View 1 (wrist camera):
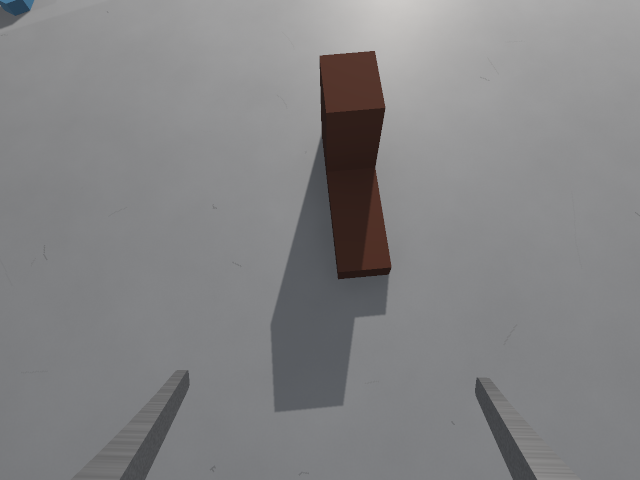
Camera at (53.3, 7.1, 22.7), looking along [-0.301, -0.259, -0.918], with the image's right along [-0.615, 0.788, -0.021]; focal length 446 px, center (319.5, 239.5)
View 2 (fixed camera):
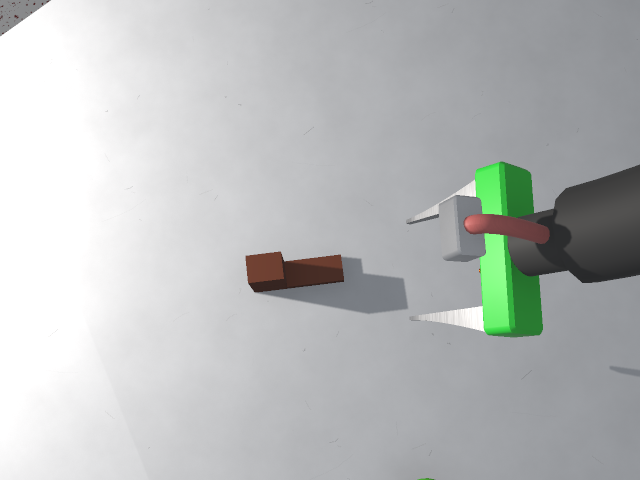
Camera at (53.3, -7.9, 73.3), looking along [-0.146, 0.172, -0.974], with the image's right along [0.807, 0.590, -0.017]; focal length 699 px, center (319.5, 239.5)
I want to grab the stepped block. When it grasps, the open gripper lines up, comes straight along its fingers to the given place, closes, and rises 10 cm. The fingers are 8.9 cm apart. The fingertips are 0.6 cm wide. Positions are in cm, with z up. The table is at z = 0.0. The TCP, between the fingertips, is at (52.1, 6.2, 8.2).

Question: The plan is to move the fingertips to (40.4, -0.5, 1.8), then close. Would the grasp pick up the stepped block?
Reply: Yes.
